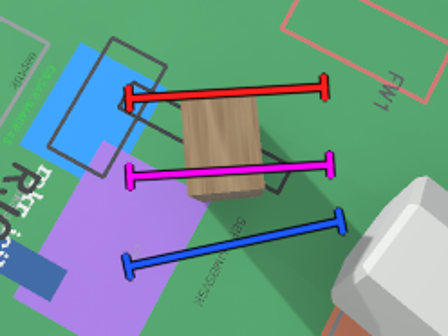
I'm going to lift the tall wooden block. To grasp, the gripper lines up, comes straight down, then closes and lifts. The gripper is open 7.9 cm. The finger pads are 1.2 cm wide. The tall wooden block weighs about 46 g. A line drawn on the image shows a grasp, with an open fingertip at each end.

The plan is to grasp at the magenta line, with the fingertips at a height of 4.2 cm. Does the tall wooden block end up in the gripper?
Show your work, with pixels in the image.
Open fingertips: [129, 176] and [330, 164]
Way in: clear.
The fingers overlap it by 4.1 cm from their tips.
Width at the pads: 2.6 cm
Once gripped, the pads press on it head-on.
Weight: about 46 g
Center of mass: [225, 151], 0.8 cm horizontally from the middle of where it's gripped
The pads can hold that.
Answer: Yes
